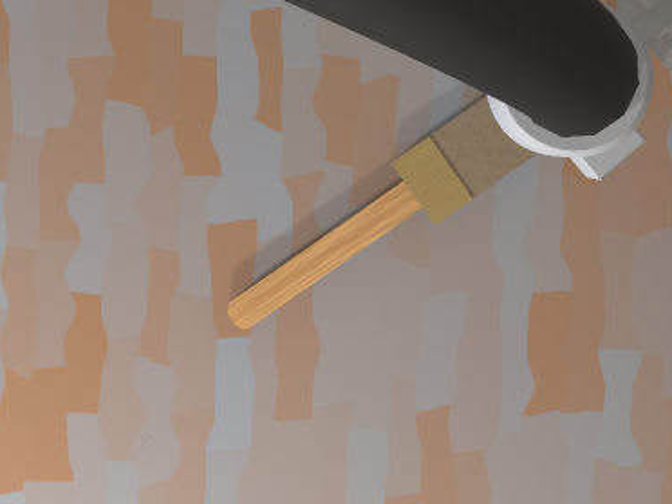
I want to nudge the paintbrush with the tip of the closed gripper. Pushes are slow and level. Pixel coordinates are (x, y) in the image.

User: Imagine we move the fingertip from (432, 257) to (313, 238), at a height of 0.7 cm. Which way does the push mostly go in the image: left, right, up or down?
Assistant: left

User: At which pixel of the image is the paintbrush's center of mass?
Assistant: (402, 200)

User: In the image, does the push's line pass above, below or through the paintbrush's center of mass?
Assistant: Below it

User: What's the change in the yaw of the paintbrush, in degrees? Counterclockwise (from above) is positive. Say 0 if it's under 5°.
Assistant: -18
